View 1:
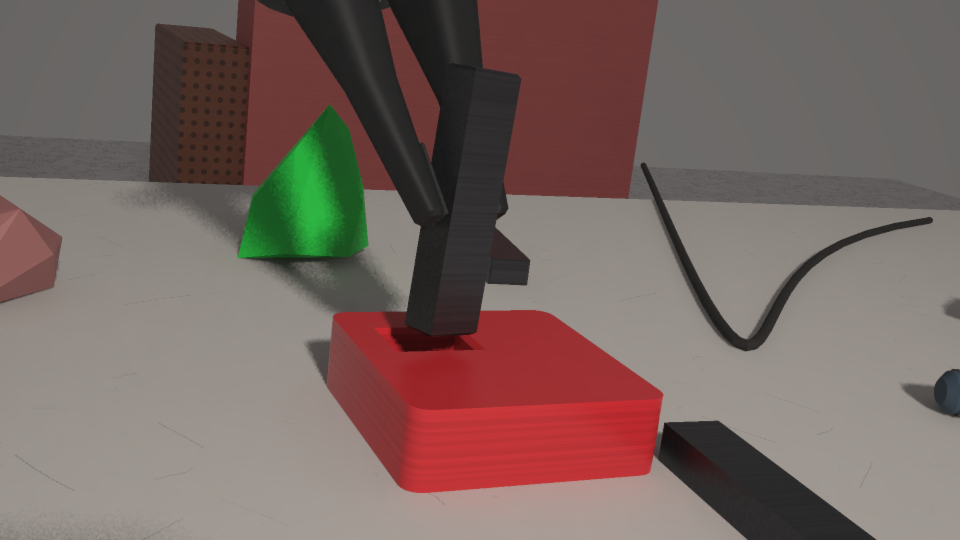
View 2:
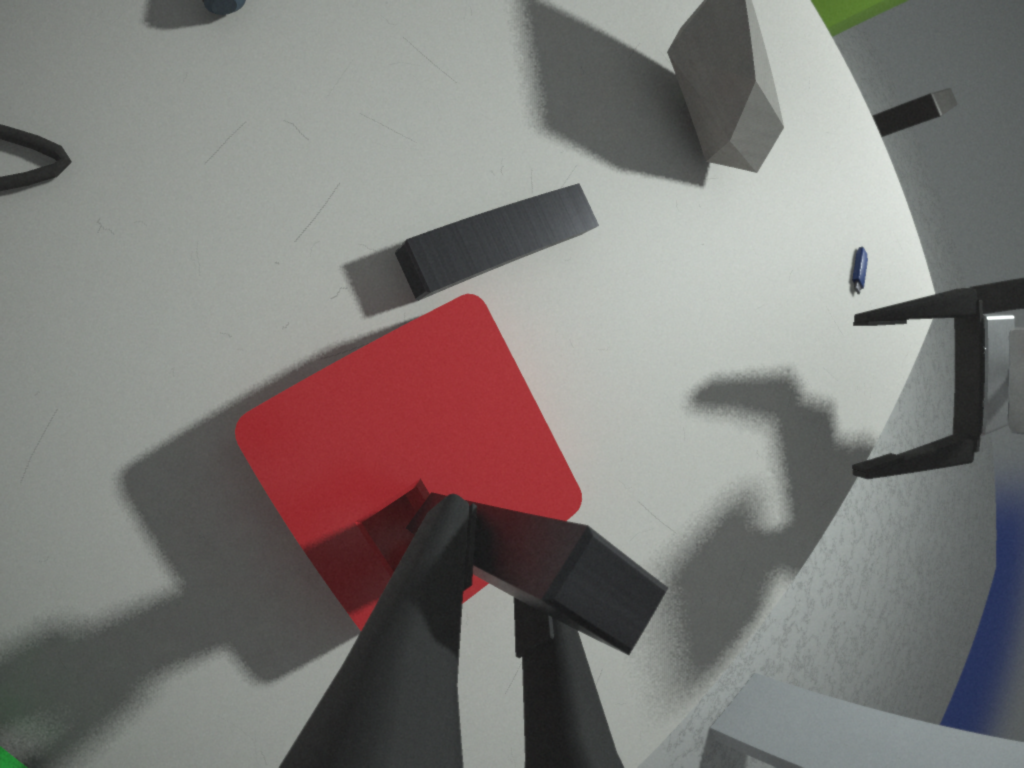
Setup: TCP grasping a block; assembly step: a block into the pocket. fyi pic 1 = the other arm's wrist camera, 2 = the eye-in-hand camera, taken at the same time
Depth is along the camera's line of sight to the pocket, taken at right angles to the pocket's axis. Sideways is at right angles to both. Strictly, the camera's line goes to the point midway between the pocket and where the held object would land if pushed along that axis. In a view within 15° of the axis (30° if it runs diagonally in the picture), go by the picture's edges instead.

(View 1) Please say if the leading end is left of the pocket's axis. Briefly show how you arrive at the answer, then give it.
Leading end at (440, 331), pocket at (429, 338)
Gap along the axis ≈ 5.0 mm
Pushed straight in, it lands at (438, 347)
Its miss has a component of 10.1 px right
Scale that way ≈ 3.39 px/mm
Offset = 10.1 / 3.39 = 3.0 mm
Final answer: no
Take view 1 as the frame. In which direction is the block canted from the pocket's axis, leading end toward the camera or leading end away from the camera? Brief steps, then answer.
Leading end at (440, 331)
50 mm back along its center line: (469, 161)
If it were straight, that would be at (459, 162)
The difference has a component of 2.0 px away from the camera
At about 0.57 px/mm, that's 2.0 / 0.57 = 3.5 mm
Its rear end leans asin(3.5 / 50) = 4° that way, so its leading end points toward the camera
Final answer: toward
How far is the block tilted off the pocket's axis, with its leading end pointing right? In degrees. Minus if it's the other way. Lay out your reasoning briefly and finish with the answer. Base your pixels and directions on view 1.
Leading end at (440, 331)
50 mm back along its center line: (469, 161)
If it were straight, that would be at (459, 162)
The difference has a component of 9.9 px right
At about 3.55 px/mm, that's 9.9 / 3.55 = 2.8 mm
Its rear end leans asin(2.8 / 50) = 3° that way, so its leading end points left
Final answer: -3
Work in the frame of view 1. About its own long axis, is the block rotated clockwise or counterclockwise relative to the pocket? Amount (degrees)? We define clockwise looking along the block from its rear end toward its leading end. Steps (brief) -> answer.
Across its leading end, its midline runs from (419, 332) to (460, 329)
Matched to the pocket, that would run from (414, 329) to (465, 332)
So it's rolled about 21° counterclockwise
Final answer: 21° counterclockwise
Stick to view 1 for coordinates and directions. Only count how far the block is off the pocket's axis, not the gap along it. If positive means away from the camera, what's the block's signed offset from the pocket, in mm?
-7.2 mm
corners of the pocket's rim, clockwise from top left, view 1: (381, 329), (456, 328), (478, 347), (400, 349)
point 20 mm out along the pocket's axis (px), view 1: (436, 274)
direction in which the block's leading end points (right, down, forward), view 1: [-0.17, 0.97, 0.18]
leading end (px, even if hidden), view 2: (444, 529)
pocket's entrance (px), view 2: (414, 542)
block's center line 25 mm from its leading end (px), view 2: (477, 543)
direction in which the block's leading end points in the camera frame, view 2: [-0.42, 0.13, 0.90]
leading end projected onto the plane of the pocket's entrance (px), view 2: (437, 526)
